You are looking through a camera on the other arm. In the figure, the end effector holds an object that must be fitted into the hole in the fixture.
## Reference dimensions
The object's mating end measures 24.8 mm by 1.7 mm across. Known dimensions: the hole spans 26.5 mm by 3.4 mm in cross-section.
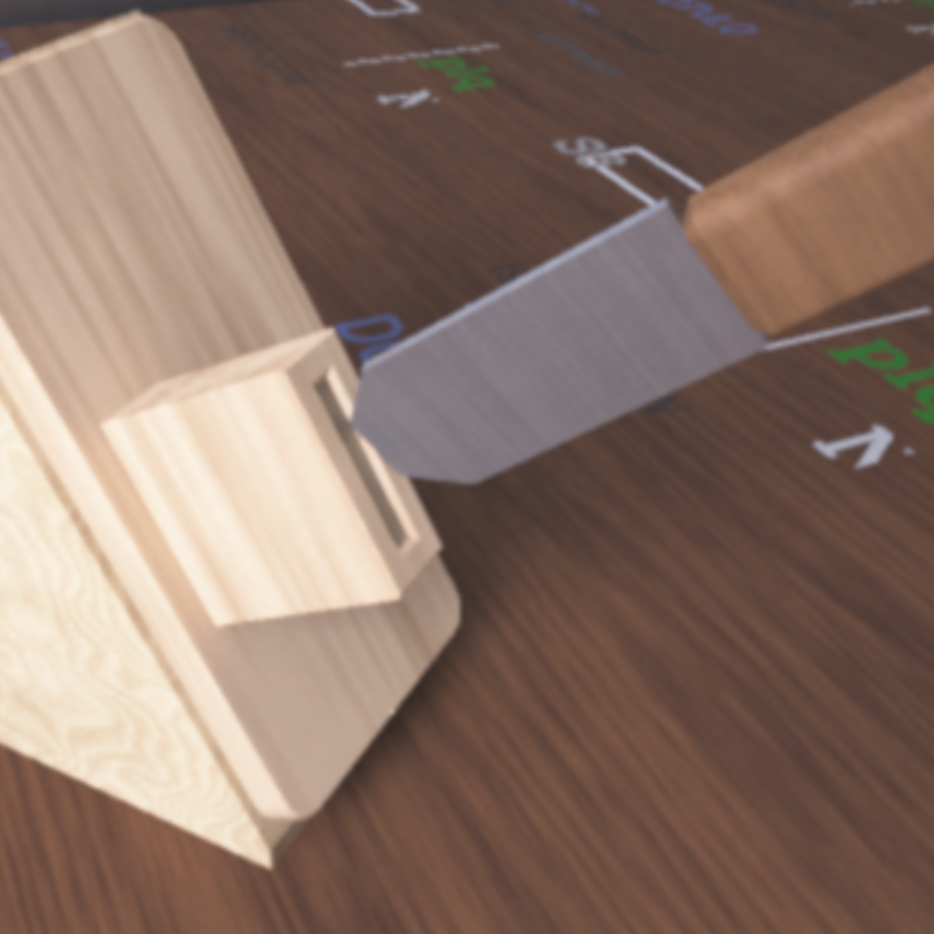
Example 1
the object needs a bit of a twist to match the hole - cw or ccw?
cw

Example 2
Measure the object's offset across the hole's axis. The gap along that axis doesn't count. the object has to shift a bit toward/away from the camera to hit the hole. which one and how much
toward, 2 mm

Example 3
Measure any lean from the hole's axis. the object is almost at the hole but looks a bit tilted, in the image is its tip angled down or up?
its tip is angled down.

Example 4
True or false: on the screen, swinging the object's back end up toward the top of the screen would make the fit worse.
True

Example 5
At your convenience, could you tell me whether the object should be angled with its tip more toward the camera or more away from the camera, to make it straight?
Away

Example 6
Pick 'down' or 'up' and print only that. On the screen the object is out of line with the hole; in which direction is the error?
up

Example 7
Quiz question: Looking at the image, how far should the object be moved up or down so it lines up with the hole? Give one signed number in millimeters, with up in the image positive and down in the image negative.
-2 mm

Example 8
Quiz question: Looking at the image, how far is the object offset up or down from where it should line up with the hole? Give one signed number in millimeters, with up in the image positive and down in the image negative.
+2 mm
